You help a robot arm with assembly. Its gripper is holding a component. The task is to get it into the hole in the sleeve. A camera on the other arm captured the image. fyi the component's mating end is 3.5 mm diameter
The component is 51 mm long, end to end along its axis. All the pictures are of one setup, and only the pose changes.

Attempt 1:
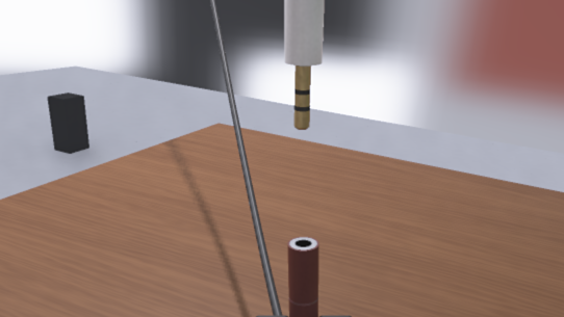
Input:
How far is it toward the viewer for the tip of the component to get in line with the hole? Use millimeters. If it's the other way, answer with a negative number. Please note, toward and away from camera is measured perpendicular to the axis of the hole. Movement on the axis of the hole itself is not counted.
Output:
3.2
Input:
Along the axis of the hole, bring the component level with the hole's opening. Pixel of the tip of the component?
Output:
[302, 237]
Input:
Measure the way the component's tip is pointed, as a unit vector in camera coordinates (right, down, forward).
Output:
[-0.02, 0.86, 0.50]

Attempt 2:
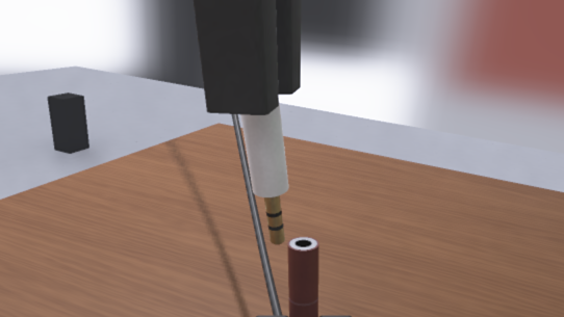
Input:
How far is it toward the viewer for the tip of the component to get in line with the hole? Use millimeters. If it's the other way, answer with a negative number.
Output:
-4.2
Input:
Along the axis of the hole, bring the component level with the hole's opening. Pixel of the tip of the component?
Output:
[278, 252]
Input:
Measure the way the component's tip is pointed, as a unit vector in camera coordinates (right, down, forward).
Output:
[0.08, 0.81, 0.58]

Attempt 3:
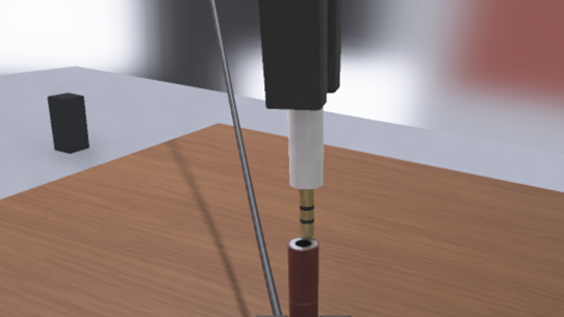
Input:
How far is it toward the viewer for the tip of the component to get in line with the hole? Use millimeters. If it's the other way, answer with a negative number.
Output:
3.6
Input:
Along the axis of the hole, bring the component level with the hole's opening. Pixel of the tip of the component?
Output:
[307, 237]
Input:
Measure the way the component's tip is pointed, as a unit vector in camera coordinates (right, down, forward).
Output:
[0.02, 0.88, 0.48]

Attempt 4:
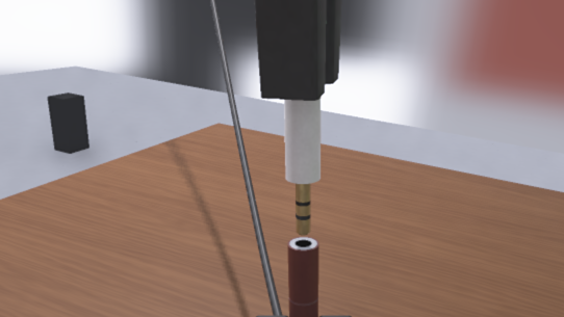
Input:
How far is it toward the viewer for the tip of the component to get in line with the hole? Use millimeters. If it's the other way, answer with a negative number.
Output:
0.0
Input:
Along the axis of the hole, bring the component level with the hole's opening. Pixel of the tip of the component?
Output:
[303, 243]
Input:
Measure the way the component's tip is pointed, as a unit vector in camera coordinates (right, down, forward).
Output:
[0.00, 0.88, 0.48]

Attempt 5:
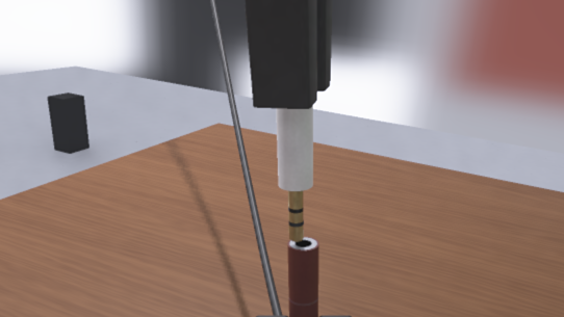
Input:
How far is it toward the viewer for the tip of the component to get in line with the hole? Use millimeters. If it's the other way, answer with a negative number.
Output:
-0.6
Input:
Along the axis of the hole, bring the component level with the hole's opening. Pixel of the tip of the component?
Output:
[296, 244]
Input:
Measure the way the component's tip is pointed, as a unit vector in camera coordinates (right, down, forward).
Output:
[0.00, 0.88, 0.48]

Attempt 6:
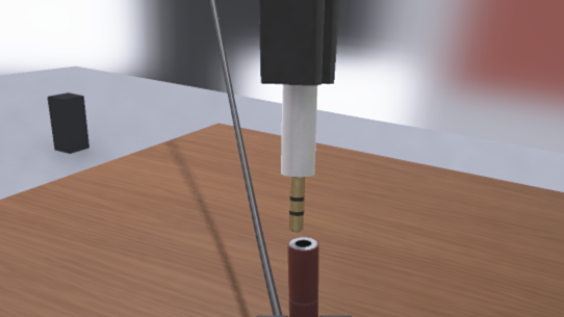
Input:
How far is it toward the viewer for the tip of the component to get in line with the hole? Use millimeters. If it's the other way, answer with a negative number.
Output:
1.6
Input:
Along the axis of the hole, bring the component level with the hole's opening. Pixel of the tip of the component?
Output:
[296, 240]
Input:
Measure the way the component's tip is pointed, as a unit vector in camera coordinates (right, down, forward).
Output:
[-0.03, 0.94, 0.34]

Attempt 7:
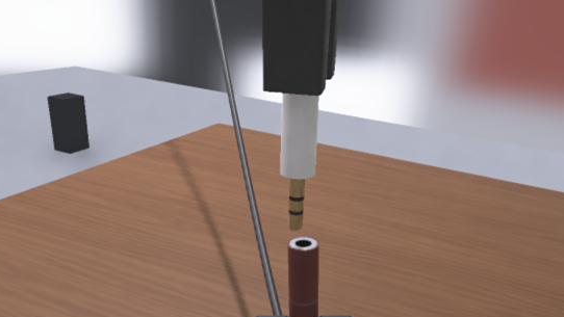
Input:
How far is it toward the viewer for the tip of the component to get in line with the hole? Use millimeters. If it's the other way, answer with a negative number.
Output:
0.4
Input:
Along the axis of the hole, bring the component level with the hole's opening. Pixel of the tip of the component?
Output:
[295, 243]
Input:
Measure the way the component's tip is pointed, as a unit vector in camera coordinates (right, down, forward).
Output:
[-0.04, 0.87, 0.49]

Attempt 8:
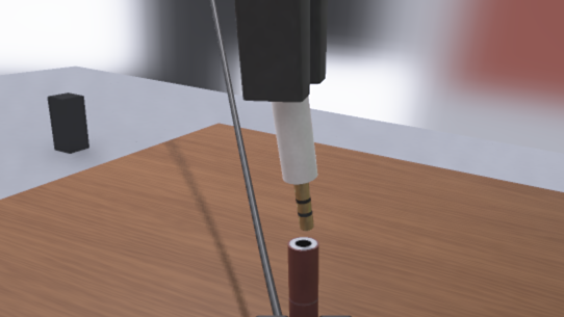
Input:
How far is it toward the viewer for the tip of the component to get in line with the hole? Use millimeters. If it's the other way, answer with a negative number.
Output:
0.4
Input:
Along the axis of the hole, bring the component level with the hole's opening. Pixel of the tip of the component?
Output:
[307, 242]
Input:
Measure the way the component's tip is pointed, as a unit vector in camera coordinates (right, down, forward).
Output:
[0.12, 0.81, 0.58]
